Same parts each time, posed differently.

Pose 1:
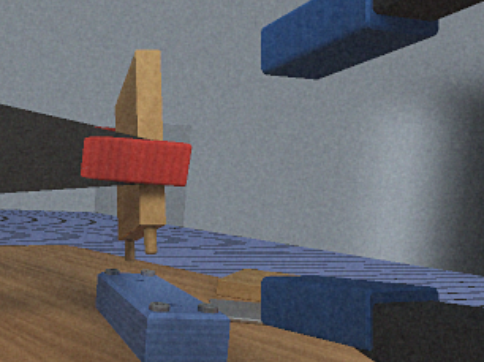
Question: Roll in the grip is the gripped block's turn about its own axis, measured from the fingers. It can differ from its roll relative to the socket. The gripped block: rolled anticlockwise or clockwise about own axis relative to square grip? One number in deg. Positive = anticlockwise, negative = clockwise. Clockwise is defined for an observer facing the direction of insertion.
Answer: -8
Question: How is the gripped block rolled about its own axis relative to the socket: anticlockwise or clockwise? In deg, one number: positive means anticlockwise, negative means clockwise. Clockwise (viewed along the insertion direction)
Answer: -6

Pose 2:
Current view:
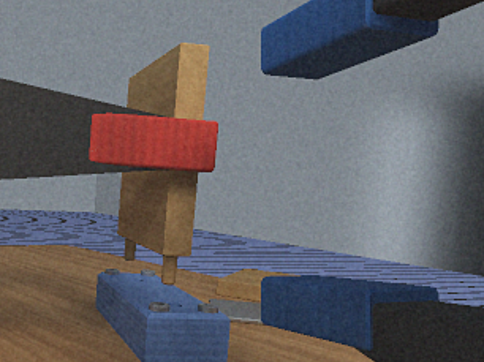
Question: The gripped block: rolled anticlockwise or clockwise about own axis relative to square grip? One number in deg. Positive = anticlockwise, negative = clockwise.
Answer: 0
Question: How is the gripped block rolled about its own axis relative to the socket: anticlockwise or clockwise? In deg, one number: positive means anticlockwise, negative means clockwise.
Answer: 0

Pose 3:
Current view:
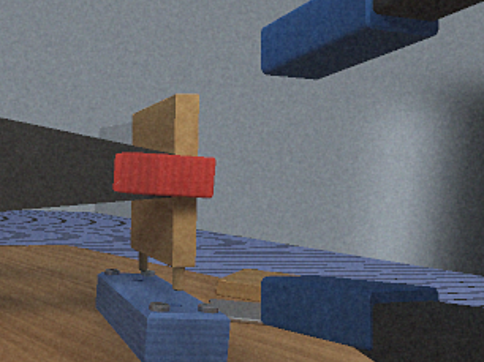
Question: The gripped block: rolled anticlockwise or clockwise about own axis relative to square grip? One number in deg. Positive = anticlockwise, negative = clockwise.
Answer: -2
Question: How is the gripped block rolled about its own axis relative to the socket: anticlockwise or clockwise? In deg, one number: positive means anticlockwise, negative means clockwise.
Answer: 0
